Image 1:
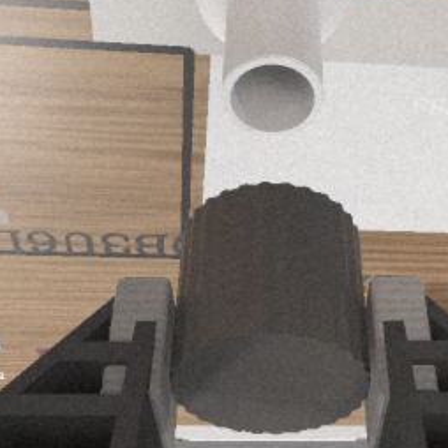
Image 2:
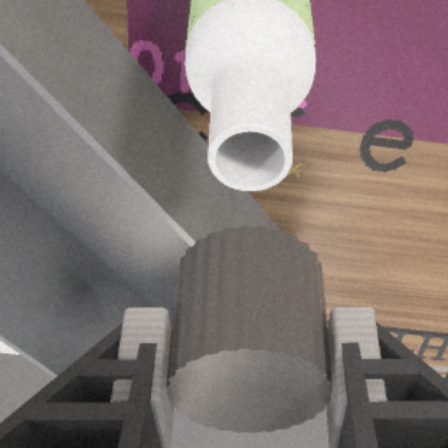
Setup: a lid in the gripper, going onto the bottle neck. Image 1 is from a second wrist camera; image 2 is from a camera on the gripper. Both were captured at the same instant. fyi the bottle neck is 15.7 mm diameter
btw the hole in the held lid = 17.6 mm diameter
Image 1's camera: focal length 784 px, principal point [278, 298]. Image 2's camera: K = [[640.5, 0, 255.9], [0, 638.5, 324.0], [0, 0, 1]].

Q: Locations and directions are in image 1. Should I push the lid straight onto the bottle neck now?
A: Yes. It's lined up and straight, so slide it straight on.
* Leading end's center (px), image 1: [271, 244]
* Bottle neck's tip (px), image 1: [272, 99]
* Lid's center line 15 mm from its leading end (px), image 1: [270, 341]
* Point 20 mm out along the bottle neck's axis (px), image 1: [272, 195]
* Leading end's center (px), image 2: [250, 277]
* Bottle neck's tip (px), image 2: [250, 160]
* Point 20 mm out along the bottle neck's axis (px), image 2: [249, 239]
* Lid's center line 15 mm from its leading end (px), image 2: [249, 356]
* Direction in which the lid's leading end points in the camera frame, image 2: [0.00, -0.81, 0.59]
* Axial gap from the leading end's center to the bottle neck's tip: 28.5 mm
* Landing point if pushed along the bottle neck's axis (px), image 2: [250, 159]
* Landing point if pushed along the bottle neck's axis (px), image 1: [272, 101]
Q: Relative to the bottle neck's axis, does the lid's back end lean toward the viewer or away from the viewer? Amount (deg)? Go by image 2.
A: 0 deg
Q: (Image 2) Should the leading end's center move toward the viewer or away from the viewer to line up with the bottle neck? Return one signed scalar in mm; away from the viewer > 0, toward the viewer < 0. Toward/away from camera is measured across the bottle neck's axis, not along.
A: 0.3
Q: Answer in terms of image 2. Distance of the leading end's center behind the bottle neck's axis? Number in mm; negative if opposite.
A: -0.3
